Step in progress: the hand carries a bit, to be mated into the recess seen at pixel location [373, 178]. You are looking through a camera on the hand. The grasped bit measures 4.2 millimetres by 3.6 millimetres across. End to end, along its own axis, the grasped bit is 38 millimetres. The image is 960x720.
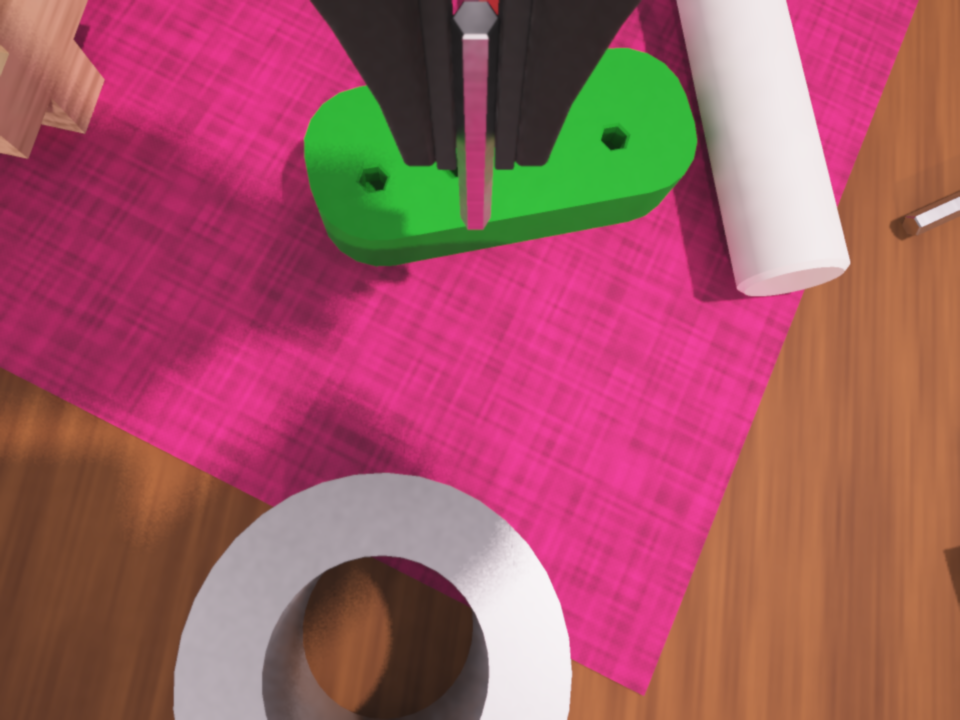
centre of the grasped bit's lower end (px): (475, 218)
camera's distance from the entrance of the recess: 10.8 cm
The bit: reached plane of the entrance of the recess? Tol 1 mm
no
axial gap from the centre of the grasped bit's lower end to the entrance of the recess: 11 mm
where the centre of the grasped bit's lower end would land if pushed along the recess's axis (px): (469, 246)
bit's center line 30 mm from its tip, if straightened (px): (500, 90)
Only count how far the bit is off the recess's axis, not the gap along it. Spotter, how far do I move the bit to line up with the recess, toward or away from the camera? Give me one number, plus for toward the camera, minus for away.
-11 mm
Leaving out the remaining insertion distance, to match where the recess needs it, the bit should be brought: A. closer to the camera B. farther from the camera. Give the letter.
B
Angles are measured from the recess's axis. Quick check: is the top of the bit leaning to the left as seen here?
Yes.
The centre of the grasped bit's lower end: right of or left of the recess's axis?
right
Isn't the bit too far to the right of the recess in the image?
Yes
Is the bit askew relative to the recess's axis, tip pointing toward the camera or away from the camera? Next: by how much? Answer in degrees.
toward, 2°
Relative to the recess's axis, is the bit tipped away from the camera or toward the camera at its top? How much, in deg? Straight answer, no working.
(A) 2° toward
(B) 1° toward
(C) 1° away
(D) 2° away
D
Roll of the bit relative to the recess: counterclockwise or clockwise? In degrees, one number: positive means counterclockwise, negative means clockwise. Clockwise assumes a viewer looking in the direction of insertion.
-13
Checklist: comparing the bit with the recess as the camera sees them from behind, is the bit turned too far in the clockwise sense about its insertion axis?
Yes
